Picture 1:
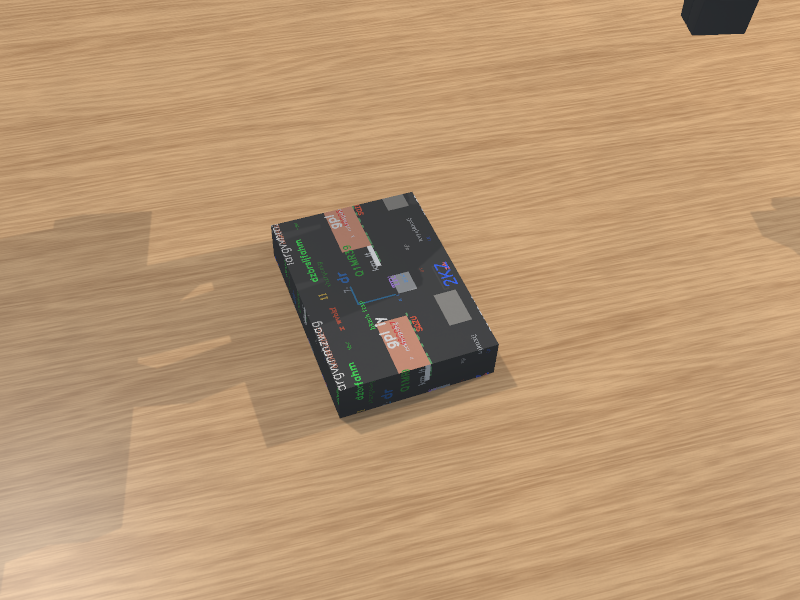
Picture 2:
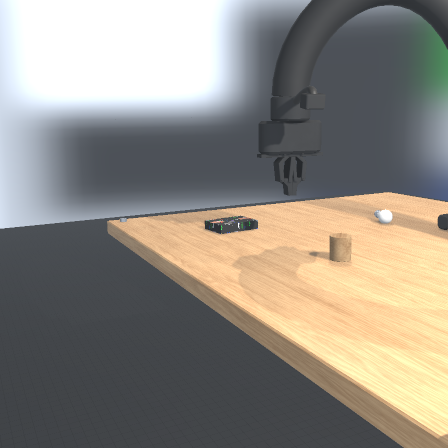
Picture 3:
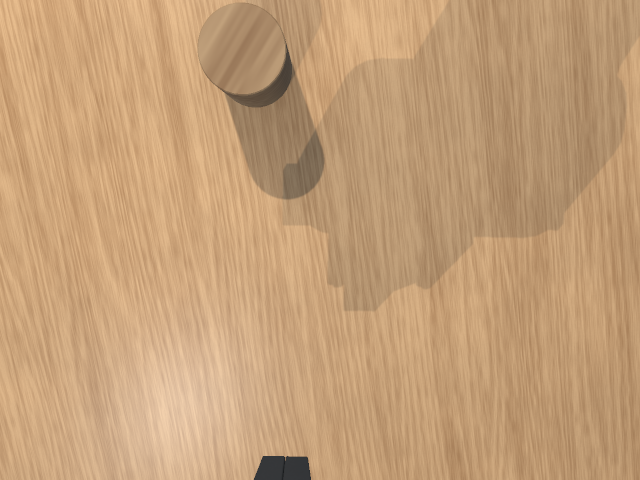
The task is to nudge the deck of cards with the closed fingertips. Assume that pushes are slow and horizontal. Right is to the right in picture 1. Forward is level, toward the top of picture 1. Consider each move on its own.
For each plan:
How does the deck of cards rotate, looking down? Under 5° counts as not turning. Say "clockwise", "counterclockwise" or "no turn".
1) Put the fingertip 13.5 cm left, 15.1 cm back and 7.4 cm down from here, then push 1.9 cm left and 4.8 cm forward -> clockwise
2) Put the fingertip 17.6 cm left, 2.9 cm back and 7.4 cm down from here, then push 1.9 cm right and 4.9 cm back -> counterclockwise
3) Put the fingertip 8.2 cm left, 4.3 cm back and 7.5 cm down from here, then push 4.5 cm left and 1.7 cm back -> counterclockwise
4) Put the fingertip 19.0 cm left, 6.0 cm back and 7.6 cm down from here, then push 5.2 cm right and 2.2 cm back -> clockwise
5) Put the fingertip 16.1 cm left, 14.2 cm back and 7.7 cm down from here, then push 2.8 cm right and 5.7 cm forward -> counterclockwise
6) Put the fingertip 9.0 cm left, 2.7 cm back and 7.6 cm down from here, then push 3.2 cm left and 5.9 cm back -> clockwise
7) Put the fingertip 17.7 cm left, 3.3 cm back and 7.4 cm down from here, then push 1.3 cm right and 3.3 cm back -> counterclockwise
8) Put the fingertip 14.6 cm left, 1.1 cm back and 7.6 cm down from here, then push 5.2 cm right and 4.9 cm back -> clockwise
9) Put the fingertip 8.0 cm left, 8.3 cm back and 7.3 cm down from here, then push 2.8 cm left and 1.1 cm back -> clockwise
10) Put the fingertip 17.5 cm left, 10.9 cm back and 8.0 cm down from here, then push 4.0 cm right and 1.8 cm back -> counterclockwise
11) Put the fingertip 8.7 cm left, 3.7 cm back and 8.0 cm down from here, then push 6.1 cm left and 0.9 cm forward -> counterclockwise
